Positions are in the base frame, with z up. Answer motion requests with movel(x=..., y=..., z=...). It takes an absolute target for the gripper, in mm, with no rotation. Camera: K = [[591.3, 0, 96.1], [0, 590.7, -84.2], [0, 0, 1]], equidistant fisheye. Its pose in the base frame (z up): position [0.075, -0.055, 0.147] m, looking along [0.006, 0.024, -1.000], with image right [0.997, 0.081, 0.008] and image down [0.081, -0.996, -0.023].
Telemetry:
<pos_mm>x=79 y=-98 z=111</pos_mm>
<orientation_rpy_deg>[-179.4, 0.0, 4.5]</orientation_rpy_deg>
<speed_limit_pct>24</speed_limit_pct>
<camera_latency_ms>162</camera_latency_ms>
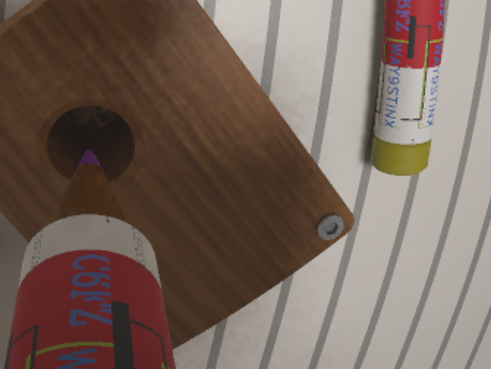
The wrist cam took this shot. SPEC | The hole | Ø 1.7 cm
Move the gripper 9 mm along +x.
movel(x=88, y=-98, z=111)
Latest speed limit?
24%
